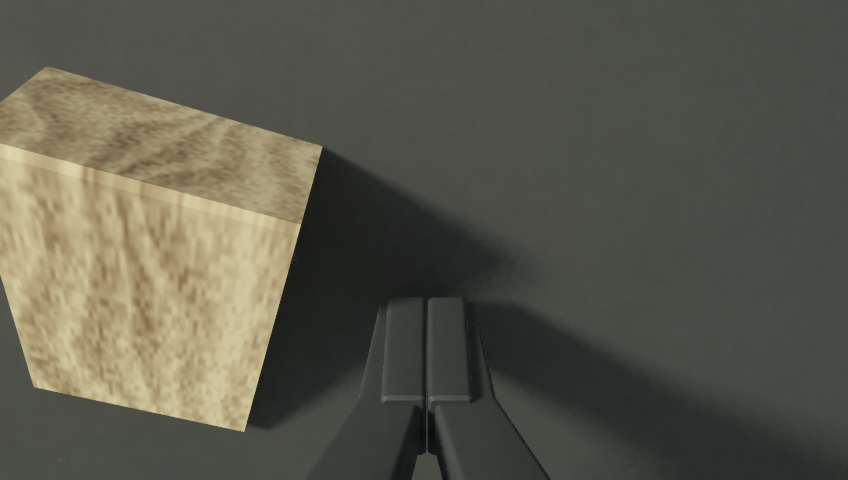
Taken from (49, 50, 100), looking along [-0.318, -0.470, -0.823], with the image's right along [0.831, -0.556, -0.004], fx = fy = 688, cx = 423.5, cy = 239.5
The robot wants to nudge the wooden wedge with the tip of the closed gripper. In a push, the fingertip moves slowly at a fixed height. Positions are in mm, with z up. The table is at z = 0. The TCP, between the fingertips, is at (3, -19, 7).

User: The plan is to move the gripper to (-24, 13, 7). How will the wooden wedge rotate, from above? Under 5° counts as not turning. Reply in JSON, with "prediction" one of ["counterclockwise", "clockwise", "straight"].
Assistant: {"prediction": "straight"}

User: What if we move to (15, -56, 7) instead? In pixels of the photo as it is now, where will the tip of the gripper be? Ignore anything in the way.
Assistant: (580, 416)

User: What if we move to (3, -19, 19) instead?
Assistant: (427, 376)
